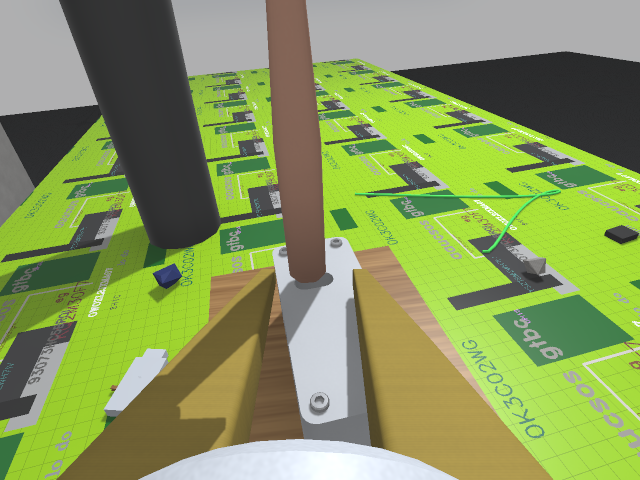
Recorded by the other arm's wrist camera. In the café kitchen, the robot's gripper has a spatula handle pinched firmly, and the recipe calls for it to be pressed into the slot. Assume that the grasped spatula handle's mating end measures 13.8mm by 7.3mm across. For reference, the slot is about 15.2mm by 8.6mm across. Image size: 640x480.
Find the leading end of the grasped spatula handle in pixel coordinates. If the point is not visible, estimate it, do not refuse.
(308,278)
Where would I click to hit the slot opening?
(313,280)
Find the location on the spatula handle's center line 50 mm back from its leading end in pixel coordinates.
(298,163)
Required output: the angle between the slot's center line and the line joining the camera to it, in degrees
50°
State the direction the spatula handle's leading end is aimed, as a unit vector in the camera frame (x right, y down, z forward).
[0.03, 0.76, 0.65]
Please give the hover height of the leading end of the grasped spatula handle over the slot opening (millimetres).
0.4 mm
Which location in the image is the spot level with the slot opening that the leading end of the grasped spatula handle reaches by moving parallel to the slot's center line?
(308,279)
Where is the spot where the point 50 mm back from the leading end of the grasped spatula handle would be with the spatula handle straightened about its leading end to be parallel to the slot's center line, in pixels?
(295,155)
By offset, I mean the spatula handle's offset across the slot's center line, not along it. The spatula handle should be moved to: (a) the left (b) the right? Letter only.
b
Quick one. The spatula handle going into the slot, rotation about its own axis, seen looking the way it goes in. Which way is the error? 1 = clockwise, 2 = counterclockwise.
1
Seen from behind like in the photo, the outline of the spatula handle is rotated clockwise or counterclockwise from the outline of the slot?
clockwise
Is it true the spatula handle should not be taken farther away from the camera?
Yes
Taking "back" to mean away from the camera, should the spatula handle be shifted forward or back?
forward
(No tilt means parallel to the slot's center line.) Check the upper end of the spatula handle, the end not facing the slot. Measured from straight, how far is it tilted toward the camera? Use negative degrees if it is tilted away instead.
7°
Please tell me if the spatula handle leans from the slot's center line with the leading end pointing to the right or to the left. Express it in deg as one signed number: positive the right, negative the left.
-1
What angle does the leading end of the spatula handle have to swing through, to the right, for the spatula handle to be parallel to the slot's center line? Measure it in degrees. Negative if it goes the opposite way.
1
